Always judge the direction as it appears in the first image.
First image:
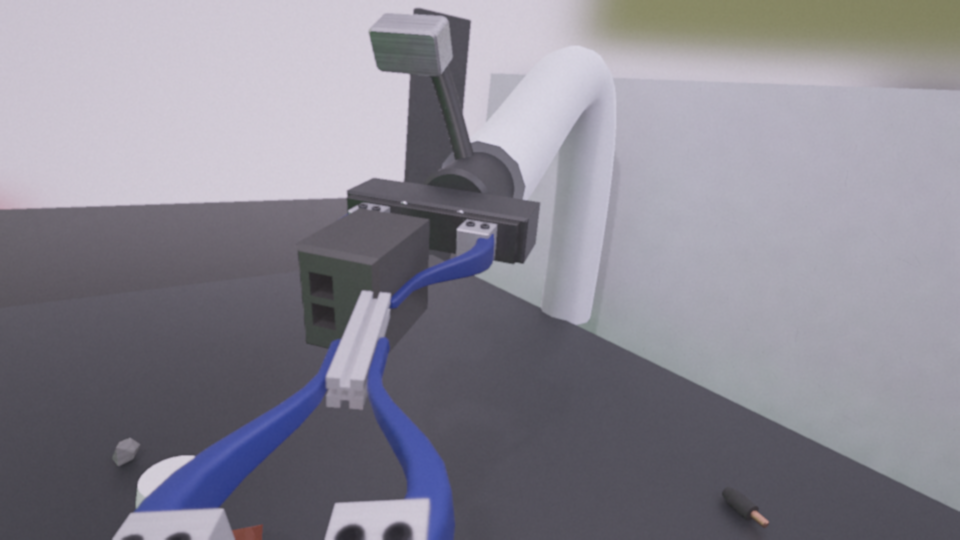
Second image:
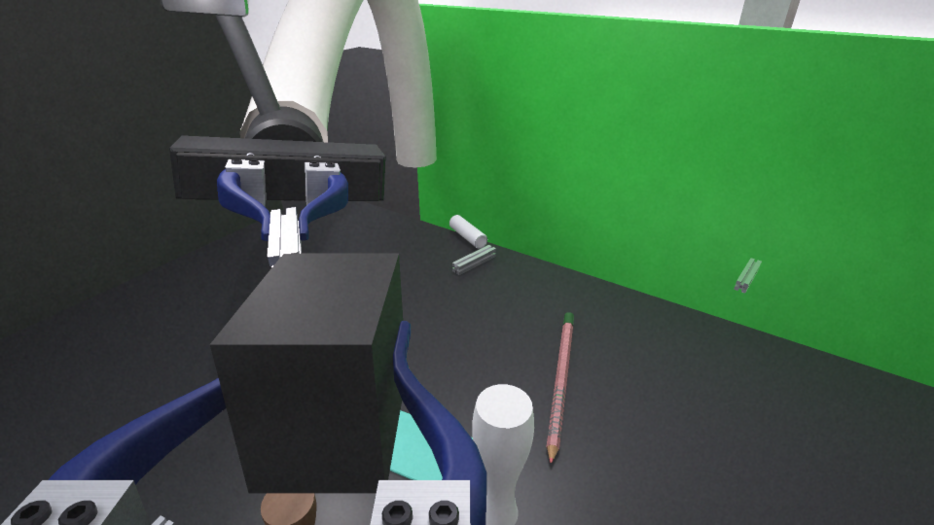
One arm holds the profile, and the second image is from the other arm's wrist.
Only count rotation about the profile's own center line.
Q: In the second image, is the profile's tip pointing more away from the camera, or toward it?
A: Toward
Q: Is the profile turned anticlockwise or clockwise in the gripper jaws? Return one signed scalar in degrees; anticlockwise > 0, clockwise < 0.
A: -9.4
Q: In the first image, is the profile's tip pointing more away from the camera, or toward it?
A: Away
